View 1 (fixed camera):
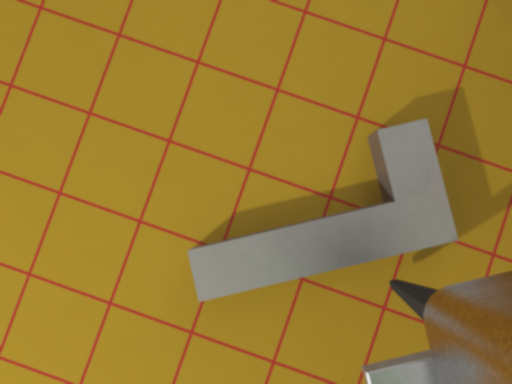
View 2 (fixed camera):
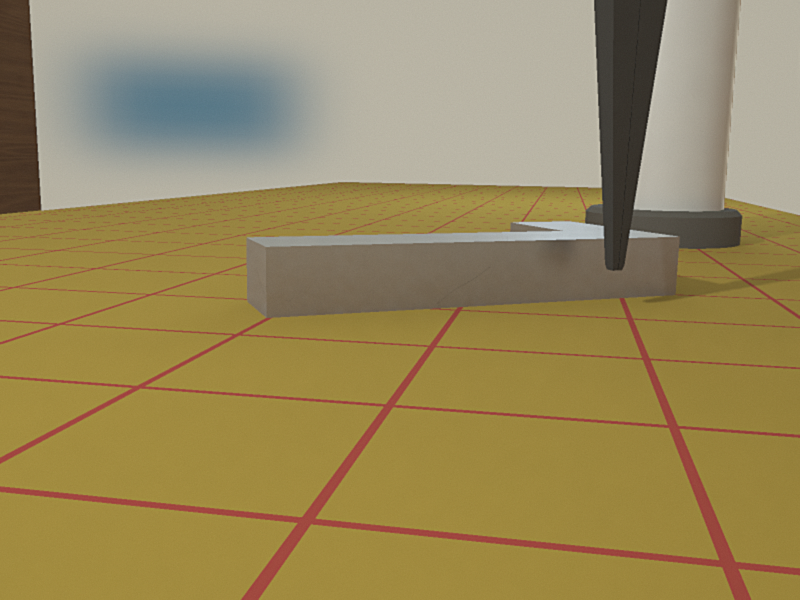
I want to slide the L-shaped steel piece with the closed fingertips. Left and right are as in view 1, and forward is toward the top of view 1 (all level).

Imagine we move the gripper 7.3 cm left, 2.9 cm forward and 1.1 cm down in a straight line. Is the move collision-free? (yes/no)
no
